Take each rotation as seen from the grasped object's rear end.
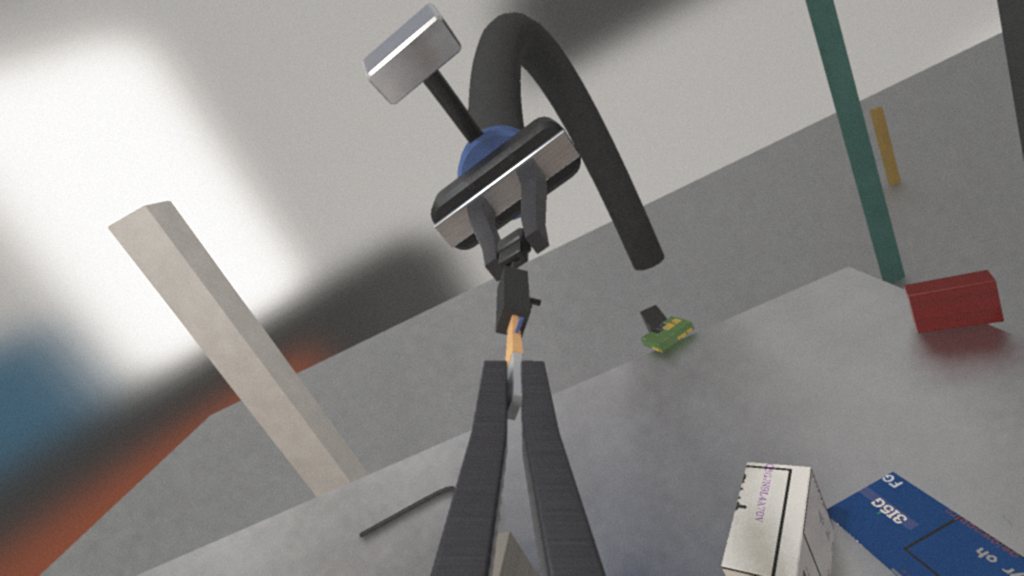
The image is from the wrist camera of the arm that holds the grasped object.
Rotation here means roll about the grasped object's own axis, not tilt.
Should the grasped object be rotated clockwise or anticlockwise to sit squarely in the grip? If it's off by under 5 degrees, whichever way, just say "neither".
Anticlockwise

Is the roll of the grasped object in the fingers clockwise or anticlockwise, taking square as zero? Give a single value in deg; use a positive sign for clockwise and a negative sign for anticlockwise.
+14
